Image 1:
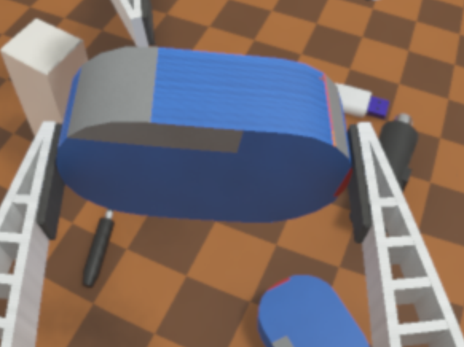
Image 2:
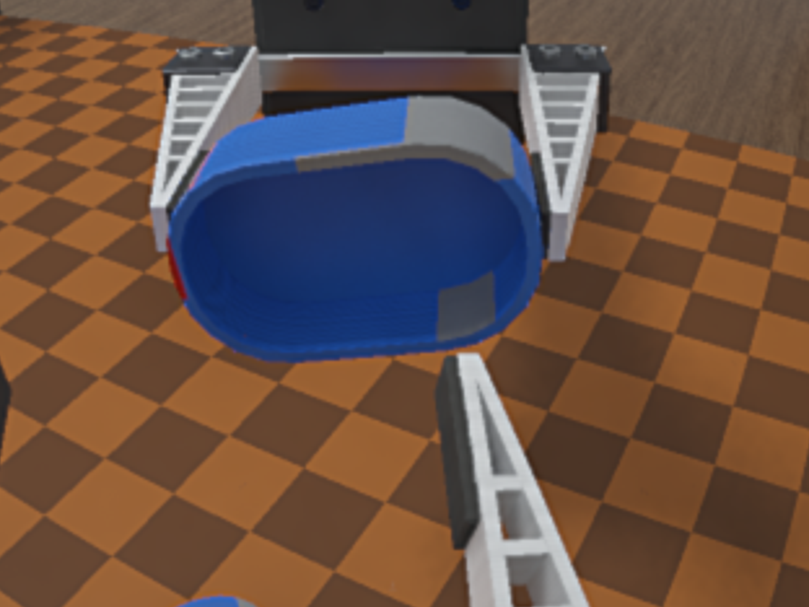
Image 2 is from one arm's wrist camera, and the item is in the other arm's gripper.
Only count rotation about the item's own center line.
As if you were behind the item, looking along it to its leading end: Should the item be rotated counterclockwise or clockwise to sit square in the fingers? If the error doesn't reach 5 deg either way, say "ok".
Counterclockwise
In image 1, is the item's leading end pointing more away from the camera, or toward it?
Away
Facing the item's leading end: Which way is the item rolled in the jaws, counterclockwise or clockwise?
Counterclockwise
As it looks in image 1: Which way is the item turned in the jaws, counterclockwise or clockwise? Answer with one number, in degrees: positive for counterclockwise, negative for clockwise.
-8.2
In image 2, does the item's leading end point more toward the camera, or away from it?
Toward
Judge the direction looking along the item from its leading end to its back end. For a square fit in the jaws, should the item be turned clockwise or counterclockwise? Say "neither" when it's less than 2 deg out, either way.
Clockwise
